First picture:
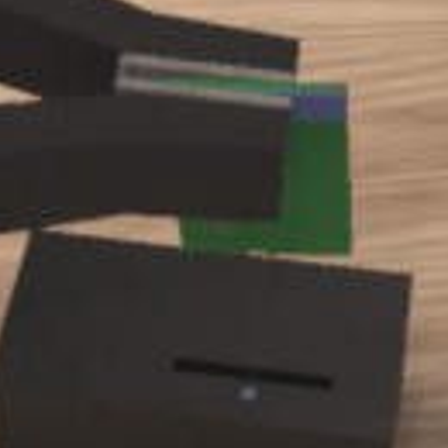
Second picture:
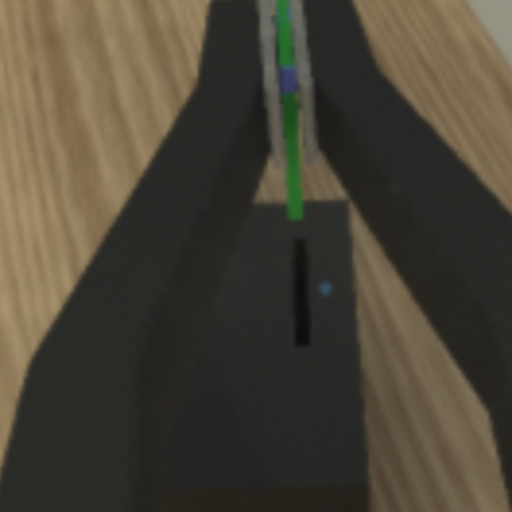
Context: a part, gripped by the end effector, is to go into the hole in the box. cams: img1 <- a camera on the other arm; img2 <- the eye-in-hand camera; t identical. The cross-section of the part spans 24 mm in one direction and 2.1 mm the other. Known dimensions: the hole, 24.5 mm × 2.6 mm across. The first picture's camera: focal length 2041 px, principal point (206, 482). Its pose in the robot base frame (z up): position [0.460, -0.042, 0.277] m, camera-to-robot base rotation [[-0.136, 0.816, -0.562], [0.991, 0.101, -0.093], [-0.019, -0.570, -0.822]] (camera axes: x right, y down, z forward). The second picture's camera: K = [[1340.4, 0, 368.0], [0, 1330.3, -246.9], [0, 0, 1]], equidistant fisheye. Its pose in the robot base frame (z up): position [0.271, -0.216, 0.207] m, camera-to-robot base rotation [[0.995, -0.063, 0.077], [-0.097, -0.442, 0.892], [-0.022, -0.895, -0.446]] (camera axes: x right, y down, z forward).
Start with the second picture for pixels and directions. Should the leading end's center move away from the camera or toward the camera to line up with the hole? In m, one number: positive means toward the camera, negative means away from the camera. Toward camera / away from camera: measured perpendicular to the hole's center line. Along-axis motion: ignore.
0.0021
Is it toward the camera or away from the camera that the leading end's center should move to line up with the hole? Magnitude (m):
Toward, 0.0021 m
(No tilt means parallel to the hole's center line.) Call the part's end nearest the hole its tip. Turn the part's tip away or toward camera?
toward
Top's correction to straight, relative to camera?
4° away from the camera.
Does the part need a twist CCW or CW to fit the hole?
It needs a 3° twist CW.
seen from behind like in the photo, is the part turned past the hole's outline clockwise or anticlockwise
anticlockwise
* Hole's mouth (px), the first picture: (252, 374)
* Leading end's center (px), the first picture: (267, 249)
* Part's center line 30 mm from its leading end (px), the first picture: (253, 97)
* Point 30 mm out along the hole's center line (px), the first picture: (252, 243)
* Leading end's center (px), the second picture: (290, 162)
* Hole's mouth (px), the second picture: (300, 290)
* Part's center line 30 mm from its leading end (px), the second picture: (283, 21)
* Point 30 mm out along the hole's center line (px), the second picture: (290, 167)
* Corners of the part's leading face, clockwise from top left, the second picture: (278, 109), (291, 109), (303, 219), (289, 220)
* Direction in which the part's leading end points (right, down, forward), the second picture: [0.00, 0.87, 0.50]
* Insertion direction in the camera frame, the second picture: [0.02, 0.89, 0.45]
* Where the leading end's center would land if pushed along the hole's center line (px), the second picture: (300, 281)
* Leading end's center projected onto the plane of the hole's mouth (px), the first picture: (266, 375)
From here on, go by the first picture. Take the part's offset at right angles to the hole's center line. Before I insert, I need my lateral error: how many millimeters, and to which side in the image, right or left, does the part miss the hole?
2.0 mm, right
